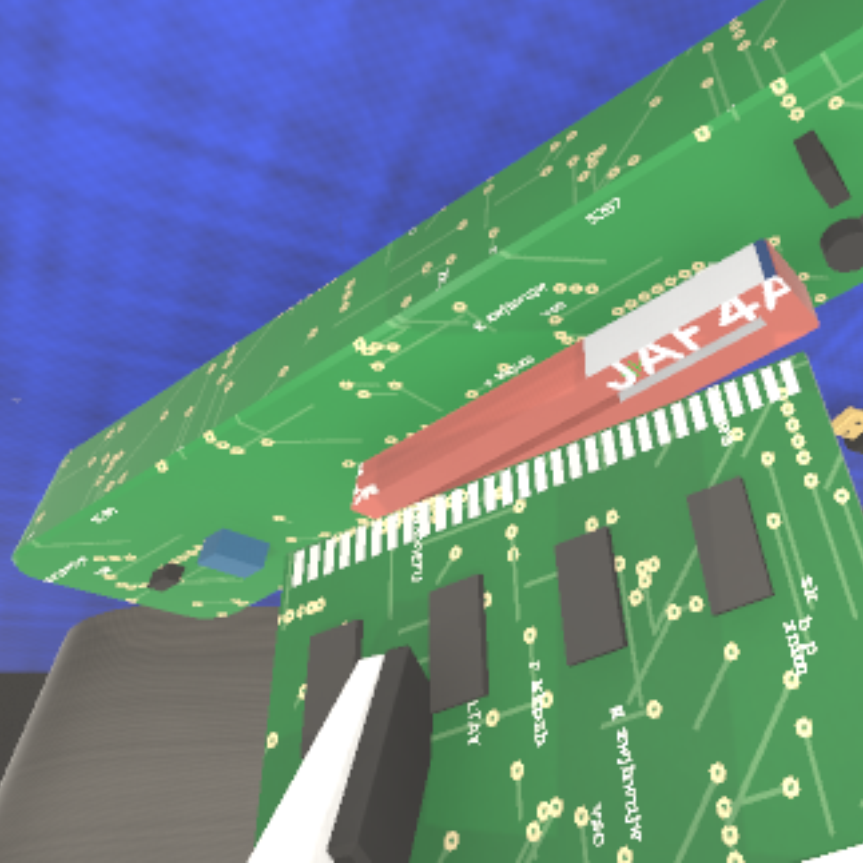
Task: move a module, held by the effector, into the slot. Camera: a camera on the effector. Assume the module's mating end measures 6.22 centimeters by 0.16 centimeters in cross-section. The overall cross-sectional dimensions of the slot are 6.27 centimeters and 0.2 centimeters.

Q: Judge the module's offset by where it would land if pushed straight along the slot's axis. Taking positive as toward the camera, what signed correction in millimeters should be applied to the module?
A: -19.0 mm
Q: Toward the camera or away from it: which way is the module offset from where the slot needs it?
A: Toward
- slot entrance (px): (574, 421)
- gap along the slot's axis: 17.2 mm
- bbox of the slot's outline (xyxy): [408, 319, 763, 508]
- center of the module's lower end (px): (535, 458)
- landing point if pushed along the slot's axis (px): (535, 335)
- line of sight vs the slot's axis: 56°
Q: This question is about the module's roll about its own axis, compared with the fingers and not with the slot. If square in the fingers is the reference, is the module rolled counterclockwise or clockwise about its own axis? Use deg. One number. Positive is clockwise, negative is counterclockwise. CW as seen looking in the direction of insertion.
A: -14
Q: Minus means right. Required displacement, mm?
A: -4.8 mm
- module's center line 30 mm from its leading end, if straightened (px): (533, 805)
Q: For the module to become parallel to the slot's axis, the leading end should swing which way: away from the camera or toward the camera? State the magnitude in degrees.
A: away, 9°
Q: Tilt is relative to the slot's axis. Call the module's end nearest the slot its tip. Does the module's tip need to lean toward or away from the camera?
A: It needs to lean away from the camera.
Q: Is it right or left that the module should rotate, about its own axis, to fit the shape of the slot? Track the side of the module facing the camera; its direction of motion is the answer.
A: left
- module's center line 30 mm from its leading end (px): (568, 806)
